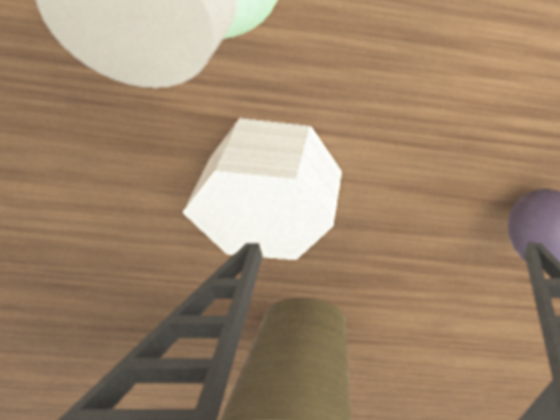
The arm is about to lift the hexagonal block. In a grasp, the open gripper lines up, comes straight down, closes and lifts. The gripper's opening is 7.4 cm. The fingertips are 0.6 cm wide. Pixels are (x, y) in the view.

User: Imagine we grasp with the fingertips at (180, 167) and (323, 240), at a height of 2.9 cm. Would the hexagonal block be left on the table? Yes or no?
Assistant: No
